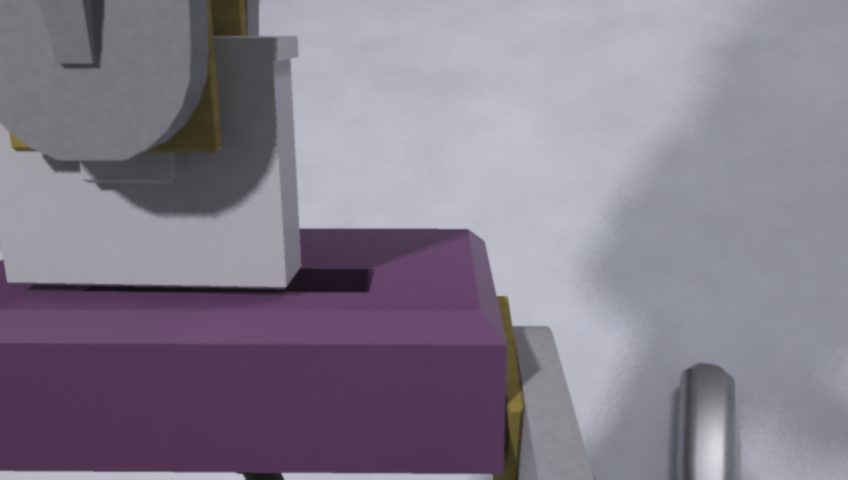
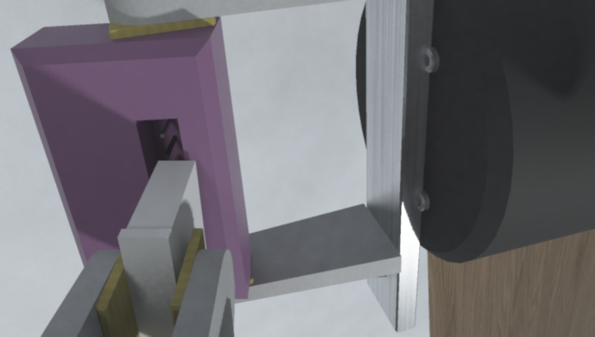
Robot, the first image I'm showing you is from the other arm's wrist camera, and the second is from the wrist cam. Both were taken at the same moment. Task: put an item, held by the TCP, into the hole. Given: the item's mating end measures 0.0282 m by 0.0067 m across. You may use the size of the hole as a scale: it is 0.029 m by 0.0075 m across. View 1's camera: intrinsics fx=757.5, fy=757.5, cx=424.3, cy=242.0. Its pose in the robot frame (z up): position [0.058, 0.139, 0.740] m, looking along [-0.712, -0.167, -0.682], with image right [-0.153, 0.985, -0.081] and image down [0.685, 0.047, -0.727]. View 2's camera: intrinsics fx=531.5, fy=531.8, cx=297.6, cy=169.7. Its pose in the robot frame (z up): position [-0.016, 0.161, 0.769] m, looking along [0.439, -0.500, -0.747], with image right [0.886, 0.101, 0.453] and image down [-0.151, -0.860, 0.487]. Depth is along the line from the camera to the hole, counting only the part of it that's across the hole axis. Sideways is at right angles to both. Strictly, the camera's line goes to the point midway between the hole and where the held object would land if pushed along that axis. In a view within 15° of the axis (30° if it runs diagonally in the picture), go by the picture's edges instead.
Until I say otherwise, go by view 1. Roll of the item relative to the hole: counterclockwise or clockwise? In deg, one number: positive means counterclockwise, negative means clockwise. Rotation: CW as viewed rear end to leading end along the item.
-3

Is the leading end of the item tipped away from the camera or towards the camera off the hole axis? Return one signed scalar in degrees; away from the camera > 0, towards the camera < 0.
0

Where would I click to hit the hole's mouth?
[235, 279]

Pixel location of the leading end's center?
[159, 276]

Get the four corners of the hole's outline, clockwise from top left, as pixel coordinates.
[82, 291], [113, 268], [374, 268], [369, 292]

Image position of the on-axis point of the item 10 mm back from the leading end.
[148, 181]

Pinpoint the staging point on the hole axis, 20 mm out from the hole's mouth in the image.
[220, 87]

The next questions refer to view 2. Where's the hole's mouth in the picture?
[170, 189]

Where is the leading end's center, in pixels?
[186, 223]

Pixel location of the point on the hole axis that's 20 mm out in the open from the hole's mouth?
[144, 257]

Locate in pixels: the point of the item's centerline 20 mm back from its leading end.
[163, 296]

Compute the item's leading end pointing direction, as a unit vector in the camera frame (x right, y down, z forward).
[0.00, -0.50, 0.86]

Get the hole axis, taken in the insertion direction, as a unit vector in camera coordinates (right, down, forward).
[0.00, -0.50, 0.86]

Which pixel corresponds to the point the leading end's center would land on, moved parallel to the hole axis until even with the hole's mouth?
[187, 220]

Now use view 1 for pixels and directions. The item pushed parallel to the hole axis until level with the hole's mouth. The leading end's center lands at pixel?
[160, 285]
